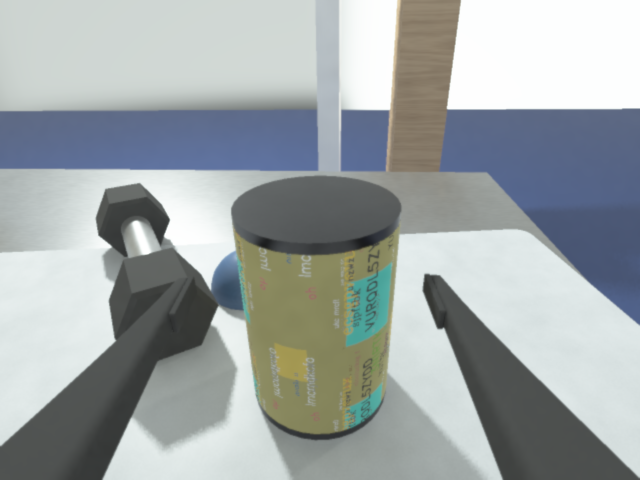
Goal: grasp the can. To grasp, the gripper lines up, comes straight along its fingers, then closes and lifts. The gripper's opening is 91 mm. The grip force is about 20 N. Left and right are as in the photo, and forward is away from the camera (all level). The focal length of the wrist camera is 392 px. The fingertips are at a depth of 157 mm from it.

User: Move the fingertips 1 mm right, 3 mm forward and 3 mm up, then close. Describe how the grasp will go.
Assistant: It slips out as the fingers close.

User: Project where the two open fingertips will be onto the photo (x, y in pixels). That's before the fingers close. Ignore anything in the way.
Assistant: (199, 274) and (425, 271)

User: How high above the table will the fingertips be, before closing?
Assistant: 91 mm

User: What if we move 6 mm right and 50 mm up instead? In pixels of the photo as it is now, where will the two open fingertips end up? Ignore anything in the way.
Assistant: (189, 162) and (456, 158)

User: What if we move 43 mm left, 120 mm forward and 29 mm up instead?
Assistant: (174, 139) and (316, 137)
